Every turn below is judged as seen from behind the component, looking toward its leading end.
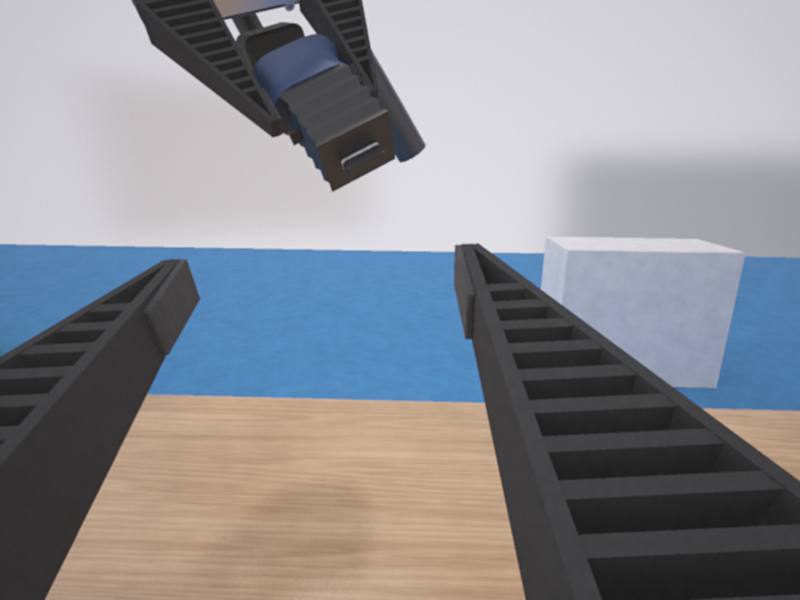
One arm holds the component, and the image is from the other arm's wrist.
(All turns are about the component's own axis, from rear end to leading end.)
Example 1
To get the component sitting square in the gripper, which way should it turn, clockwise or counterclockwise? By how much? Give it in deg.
11° counterclockwise

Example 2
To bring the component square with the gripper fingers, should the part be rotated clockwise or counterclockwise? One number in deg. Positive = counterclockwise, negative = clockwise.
11
